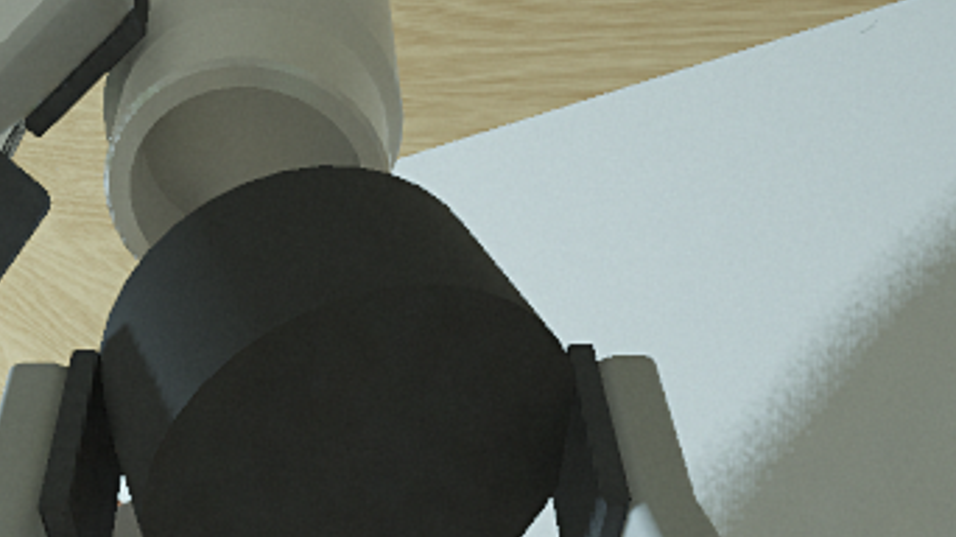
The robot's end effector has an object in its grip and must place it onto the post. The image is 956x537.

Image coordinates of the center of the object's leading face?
[301, 351]
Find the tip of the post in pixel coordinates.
[248, 198]
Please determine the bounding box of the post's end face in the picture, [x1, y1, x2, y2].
[109, 66, 386, 310]
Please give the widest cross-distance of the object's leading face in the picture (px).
407 px
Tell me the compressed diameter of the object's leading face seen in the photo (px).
314 px
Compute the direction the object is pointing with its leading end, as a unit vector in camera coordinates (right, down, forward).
[-0.33, -0.64, 0.69]
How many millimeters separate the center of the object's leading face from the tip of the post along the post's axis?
28 mm
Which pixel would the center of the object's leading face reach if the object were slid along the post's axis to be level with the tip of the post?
[302, 199]
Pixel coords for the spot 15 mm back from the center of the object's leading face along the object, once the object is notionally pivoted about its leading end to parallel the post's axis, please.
[300, 457]
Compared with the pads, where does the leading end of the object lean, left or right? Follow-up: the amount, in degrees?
left, 18°
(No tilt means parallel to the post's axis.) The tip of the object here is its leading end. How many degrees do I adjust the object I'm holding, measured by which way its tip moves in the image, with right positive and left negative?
18°
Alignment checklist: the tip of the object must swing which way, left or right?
right
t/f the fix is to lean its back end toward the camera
false
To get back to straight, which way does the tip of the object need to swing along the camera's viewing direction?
Toward the camera
